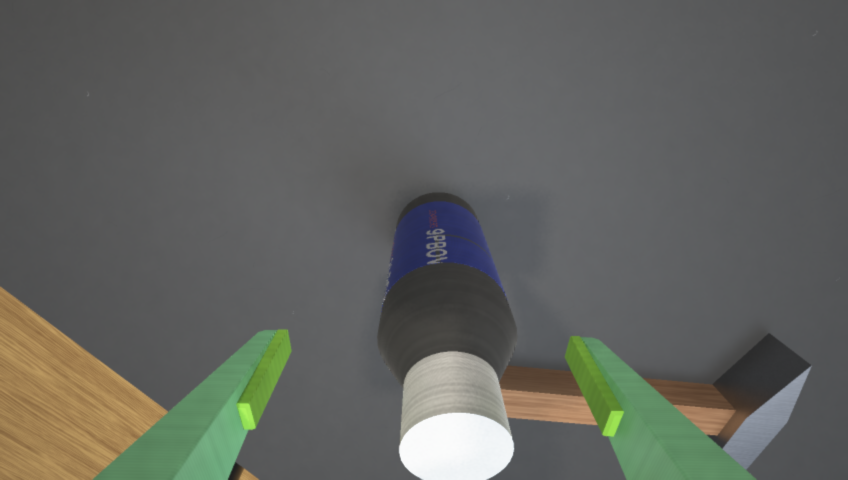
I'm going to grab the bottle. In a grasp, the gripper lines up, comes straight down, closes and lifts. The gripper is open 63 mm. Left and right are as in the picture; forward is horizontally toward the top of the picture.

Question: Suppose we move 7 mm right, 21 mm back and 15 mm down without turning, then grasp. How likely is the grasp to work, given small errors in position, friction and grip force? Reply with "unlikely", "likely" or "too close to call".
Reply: too close to call

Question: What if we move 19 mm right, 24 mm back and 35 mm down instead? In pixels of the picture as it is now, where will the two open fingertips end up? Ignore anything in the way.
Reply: (390, 323) and (571, 327)

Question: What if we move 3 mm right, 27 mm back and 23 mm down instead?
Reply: (337, 357) and (534, 361)
